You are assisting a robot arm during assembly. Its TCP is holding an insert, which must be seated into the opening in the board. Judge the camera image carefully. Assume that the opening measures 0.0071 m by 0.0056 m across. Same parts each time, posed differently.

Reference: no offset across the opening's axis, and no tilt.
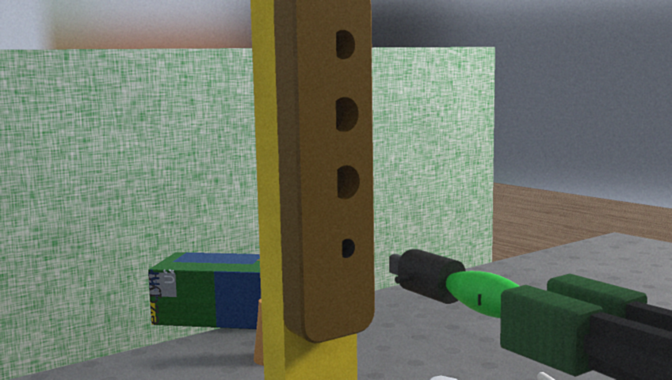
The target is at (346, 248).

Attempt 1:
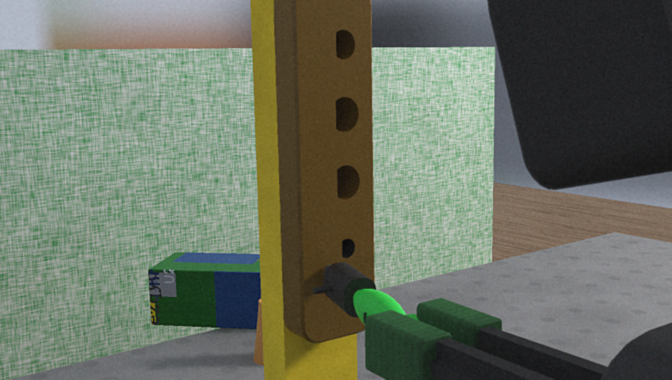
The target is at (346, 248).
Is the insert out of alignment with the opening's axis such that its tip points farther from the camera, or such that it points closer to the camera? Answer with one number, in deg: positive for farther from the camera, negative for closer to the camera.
11
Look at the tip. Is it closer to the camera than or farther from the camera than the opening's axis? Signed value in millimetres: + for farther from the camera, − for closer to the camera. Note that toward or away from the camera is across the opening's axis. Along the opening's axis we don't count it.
-4.1
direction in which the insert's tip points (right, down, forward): [-0.36, -0.17, 0.92]

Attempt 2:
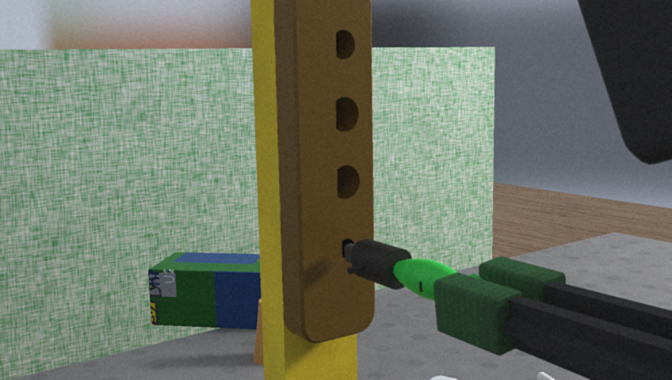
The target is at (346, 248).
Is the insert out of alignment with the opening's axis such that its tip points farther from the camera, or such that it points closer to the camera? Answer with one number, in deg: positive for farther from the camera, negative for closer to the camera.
0
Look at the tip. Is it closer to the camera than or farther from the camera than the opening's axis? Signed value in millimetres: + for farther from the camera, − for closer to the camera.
-0.9
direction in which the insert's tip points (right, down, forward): [-0.56, -0.12, 0.82]

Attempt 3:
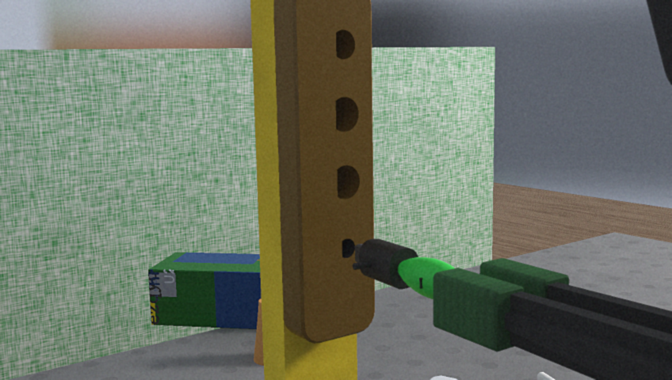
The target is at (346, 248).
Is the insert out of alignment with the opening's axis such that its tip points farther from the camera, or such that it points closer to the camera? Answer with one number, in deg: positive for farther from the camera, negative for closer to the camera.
5
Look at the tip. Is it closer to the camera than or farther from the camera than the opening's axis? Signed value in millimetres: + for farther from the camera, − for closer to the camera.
0.1
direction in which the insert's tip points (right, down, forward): [-0.48, -0.11, 0.87]

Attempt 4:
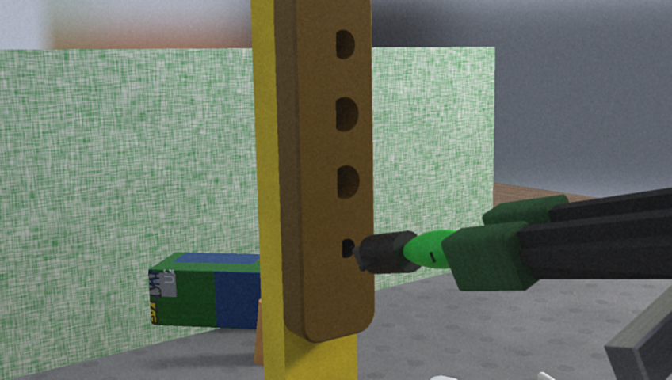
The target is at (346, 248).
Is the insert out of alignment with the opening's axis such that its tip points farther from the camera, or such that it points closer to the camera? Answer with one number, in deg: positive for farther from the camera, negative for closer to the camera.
5
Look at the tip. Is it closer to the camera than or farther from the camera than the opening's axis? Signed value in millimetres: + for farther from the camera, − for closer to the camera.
-0.7
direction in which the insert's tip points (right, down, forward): [-0.55, 0.11, 0.83]

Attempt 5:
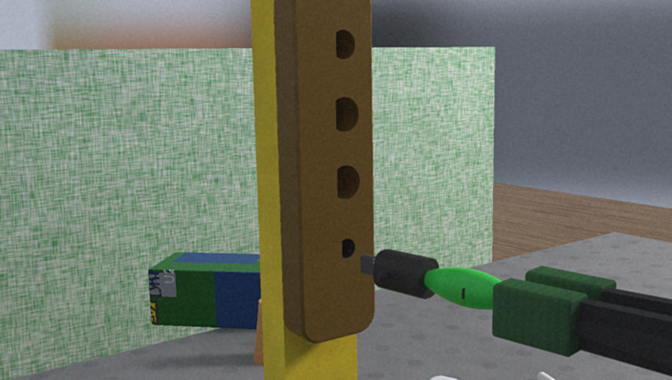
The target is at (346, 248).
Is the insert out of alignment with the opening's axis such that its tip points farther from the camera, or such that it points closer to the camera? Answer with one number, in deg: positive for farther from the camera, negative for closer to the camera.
-11
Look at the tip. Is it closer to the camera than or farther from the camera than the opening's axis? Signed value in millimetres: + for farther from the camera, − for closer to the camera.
1.5
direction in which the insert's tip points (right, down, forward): [-0.72, -0.11, 0.69]

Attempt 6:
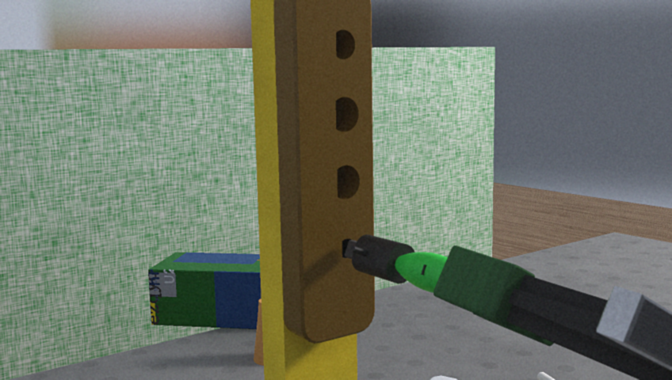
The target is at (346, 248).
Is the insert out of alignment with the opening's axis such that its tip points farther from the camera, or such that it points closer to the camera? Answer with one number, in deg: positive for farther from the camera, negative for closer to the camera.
0
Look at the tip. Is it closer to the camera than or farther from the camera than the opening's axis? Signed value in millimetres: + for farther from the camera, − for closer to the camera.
0.0
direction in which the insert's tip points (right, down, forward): [-0.57, -0.10, 0.82]

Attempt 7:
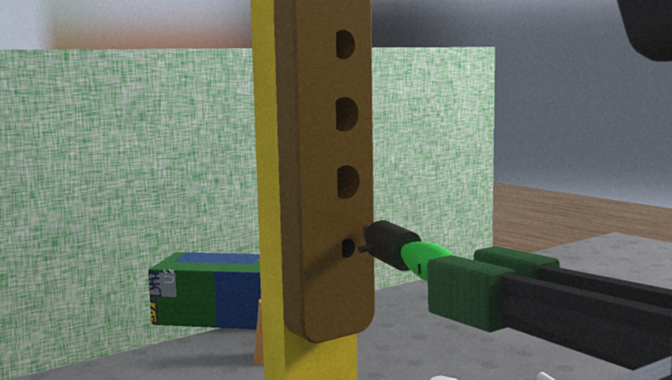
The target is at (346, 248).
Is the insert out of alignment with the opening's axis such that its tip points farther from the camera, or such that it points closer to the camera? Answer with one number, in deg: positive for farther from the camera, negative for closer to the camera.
8
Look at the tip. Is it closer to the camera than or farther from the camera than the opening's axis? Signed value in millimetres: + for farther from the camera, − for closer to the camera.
5.8
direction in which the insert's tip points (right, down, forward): [-0.42, -0.17, 0.89]
